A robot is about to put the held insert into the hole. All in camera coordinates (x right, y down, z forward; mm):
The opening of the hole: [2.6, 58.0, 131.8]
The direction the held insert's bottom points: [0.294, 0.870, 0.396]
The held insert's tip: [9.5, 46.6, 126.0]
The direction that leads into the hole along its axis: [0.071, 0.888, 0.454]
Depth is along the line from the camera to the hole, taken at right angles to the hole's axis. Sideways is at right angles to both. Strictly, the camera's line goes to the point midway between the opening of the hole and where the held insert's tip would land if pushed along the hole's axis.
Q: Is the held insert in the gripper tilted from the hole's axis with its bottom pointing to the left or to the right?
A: Right
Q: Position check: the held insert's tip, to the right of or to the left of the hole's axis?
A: Right
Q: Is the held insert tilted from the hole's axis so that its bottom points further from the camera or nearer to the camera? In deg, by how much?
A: 3 degrees nearer
